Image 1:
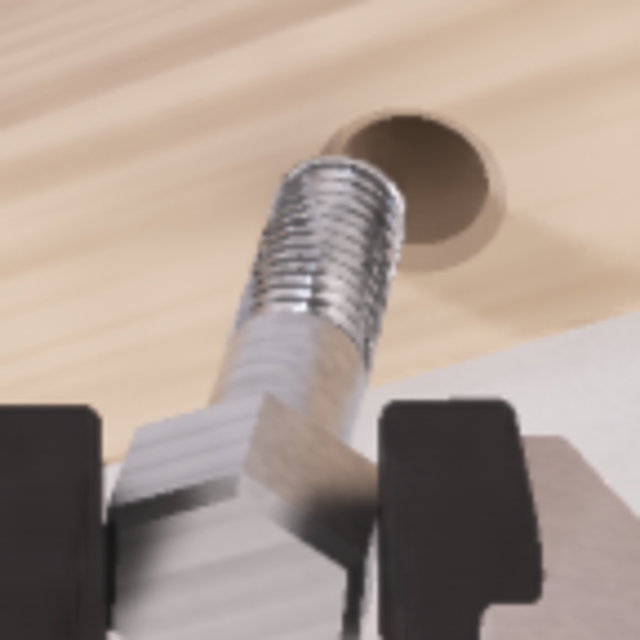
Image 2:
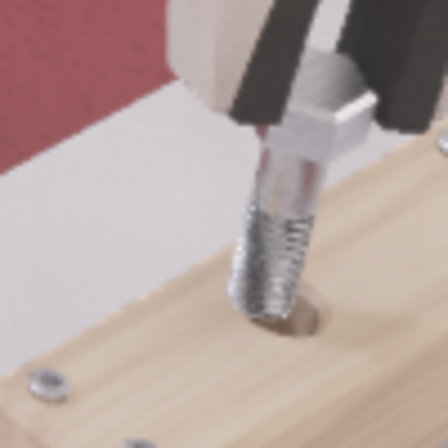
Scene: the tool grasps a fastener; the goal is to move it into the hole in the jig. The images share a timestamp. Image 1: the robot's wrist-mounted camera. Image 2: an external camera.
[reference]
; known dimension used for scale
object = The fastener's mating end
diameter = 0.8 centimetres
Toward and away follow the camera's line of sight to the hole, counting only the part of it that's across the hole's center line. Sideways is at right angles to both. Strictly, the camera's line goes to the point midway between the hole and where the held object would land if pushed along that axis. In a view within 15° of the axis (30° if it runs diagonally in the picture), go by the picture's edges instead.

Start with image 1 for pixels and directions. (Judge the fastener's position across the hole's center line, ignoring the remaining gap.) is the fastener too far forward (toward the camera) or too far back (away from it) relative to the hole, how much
too far back, 1.1 mm
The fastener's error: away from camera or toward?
Away from the camera.
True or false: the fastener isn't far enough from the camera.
False
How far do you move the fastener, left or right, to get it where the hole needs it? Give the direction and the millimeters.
3.6 mm right
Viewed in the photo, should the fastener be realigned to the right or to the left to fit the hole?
Right
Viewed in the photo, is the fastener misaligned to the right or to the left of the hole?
Left
